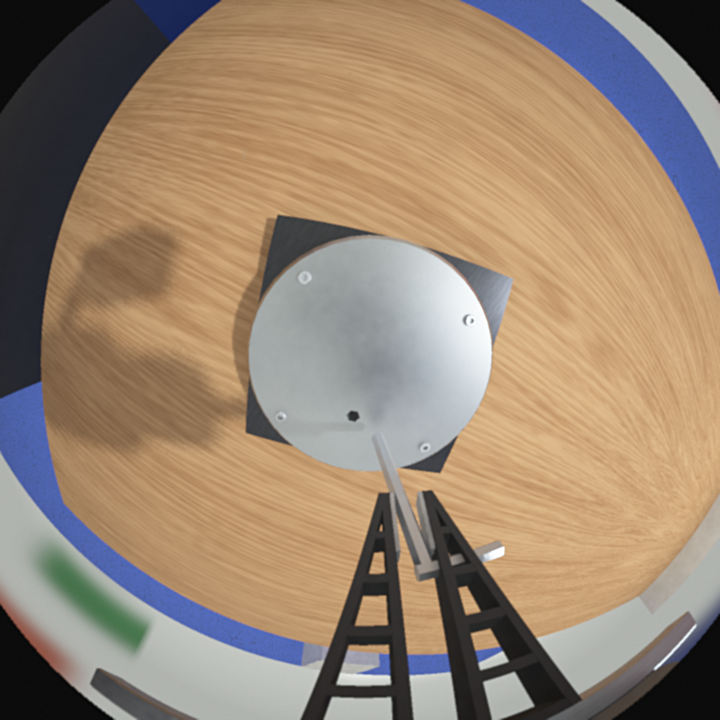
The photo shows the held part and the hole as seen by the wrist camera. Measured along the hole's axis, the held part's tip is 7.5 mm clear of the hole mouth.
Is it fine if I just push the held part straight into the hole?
No. Swing the held part's tail end 9° to the left and 3° nearer to the camera, pivoting on its leading end. Roll it 14° clockwise, as seen from its tail end. Move the held part 9.6 mm to the left and 5.4 mm nearer to the camera. Then guide it straight in.
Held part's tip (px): (377, 436)
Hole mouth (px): (353, 416)
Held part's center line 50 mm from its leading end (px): (416, 544)
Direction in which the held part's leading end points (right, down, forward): [-0.16, -0.33, 0.93]
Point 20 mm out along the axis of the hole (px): (351, 444)
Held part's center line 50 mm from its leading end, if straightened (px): (385, 543)
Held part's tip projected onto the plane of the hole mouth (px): (376, 427)
